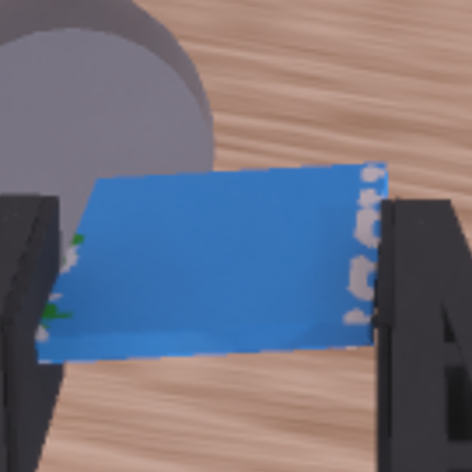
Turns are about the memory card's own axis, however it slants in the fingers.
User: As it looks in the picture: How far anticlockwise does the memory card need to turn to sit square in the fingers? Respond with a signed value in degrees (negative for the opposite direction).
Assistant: -5

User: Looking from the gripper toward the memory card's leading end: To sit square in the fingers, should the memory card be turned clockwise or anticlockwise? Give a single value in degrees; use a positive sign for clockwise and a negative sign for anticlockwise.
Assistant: 5

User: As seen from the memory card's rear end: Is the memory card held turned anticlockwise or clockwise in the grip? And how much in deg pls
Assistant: 5° anticlockwise

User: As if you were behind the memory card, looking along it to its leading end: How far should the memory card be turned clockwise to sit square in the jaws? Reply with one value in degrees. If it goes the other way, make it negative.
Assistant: 5
